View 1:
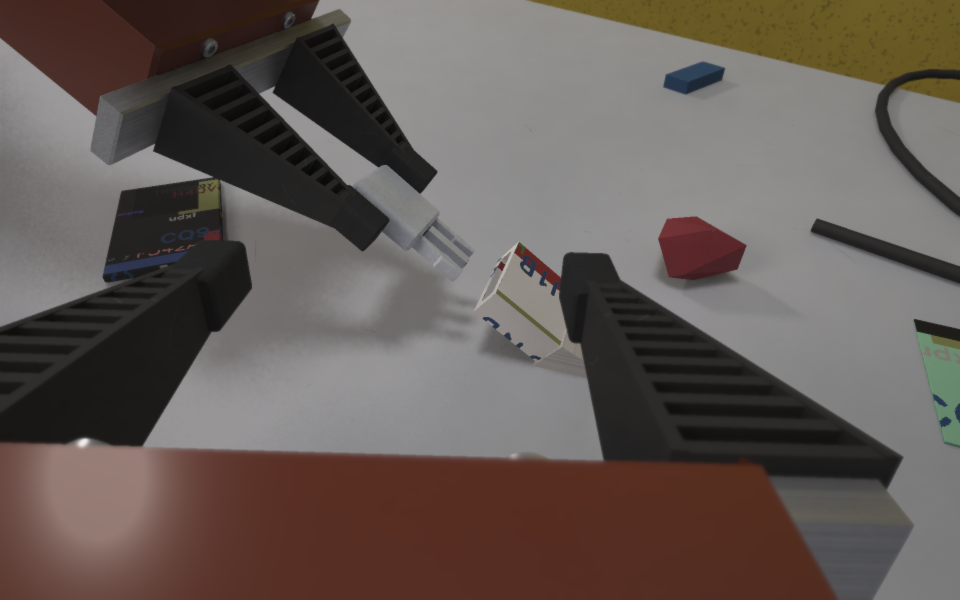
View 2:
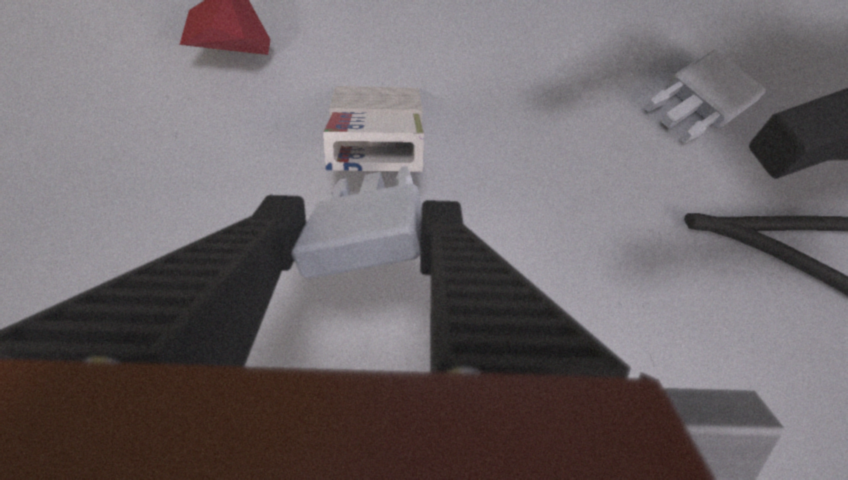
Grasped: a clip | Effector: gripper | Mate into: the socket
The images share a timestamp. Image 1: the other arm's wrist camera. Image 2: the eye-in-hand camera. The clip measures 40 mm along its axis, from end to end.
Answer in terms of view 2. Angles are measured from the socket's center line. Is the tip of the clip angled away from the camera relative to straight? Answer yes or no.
no
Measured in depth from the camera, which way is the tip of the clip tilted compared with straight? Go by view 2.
Toward the camera
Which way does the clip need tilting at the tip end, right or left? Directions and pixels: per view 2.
Left
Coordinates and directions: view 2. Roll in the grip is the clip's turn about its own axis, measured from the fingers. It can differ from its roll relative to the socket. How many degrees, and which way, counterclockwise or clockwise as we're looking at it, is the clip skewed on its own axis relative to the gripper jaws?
14 degrees counterclockwise
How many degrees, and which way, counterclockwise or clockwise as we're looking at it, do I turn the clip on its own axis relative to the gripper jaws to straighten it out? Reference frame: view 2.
14 degrees clockwise
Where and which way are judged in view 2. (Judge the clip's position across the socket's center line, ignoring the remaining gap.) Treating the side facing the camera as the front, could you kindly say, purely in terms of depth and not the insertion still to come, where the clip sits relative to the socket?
Behind it
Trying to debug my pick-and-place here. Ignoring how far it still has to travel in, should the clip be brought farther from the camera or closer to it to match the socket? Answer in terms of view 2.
Closer
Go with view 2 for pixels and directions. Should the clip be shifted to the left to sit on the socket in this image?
Yes
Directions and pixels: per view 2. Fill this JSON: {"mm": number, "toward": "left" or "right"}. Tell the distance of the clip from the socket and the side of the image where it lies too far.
{"mm": 0.9, "toward": "right"}
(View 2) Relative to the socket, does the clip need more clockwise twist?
Yes.
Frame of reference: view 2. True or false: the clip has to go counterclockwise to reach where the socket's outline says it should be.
False.
